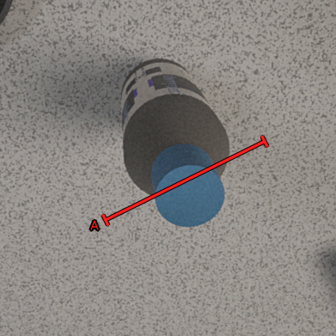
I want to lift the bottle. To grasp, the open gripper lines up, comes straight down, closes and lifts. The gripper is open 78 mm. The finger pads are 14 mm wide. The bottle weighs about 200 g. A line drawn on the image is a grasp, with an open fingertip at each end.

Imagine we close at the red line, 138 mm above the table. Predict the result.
It's held firmly, and lifts cleanly.
